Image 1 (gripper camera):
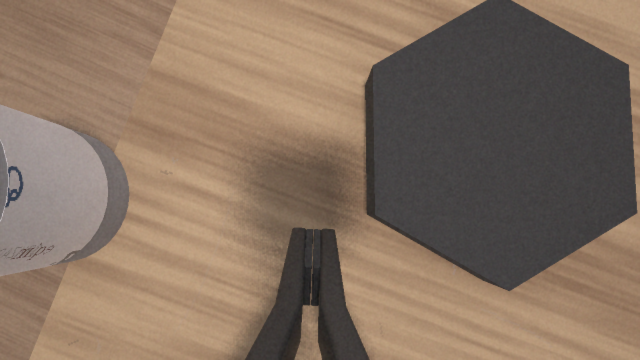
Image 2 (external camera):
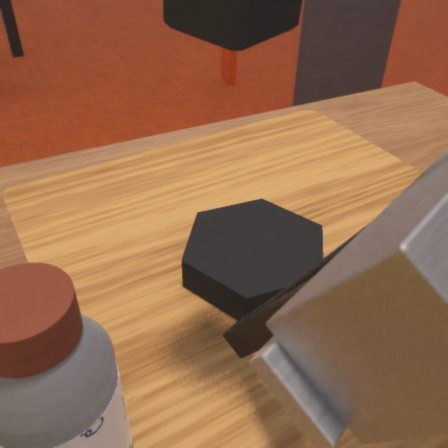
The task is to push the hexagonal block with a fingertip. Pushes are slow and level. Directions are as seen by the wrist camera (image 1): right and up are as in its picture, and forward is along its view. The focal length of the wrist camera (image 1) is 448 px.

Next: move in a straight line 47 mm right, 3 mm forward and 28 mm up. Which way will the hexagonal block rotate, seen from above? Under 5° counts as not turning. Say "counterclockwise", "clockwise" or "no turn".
no turn

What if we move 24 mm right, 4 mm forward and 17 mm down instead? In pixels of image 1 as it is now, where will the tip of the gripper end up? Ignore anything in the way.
[392, 304]
